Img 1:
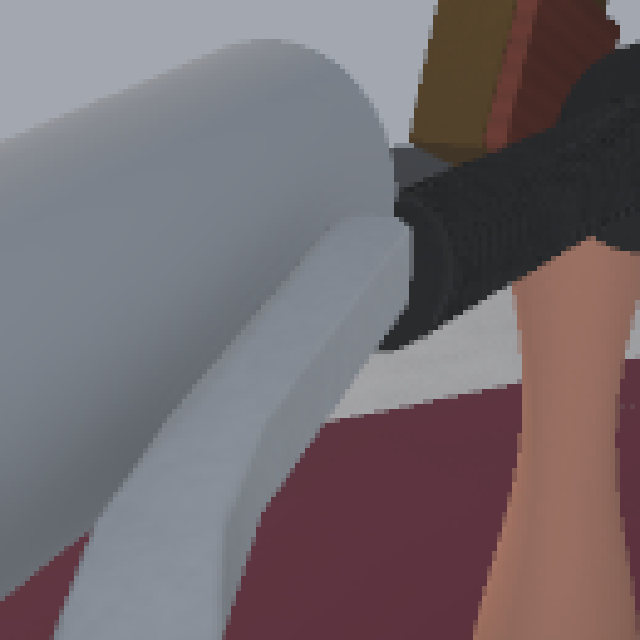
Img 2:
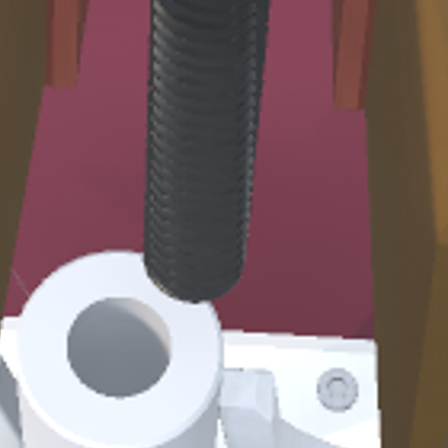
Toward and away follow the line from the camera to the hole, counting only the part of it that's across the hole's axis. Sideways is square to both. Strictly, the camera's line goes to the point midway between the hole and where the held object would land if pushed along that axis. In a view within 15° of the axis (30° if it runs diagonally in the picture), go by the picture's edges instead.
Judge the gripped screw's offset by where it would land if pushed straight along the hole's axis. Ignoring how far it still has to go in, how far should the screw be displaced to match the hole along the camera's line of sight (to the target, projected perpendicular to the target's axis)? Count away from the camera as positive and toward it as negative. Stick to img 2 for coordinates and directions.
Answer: -4.8 mm

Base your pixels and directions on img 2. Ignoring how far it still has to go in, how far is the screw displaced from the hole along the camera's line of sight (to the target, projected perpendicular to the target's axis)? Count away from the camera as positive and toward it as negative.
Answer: +4.8 mm

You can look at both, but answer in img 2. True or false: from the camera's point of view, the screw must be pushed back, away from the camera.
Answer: False

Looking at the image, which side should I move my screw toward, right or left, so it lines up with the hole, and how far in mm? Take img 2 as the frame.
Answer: Left, 5.6 mm

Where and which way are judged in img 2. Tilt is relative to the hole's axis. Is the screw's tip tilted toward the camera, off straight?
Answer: Yes.

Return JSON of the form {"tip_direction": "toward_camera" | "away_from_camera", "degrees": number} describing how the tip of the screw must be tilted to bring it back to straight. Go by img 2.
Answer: {"tip_direction": "away_from_camera", "degrees": 7}
